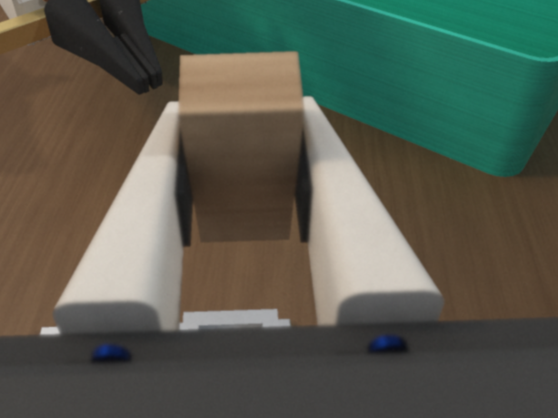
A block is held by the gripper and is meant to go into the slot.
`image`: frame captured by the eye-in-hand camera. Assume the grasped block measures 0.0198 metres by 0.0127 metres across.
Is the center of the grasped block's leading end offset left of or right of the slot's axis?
Right

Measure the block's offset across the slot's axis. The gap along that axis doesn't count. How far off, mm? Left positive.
-5.5 mm

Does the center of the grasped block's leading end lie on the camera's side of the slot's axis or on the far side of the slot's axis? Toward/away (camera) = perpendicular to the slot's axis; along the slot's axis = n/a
Camera's side

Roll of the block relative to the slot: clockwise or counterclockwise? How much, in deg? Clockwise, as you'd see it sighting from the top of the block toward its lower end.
0.0°

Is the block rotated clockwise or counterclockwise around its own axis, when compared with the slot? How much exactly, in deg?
0.0°

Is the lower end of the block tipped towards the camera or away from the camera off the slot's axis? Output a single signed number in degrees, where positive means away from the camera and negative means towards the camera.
14.1

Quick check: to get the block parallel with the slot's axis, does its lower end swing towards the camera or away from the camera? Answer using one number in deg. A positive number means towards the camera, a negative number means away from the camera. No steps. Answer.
14.1
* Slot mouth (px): (230, 343)
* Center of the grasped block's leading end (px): (244, 216)
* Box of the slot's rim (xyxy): [197, 323, 264, 364]
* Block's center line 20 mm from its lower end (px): (242, 170)
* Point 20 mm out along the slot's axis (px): (227, 307)
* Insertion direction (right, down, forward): [0.03, 0.74, 0.67]
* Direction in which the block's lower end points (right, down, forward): [0.02, 0.55, 0.83]
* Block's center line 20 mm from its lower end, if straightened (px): (241, 151)
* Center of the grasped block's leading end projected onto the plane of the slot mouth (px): (249, 360)
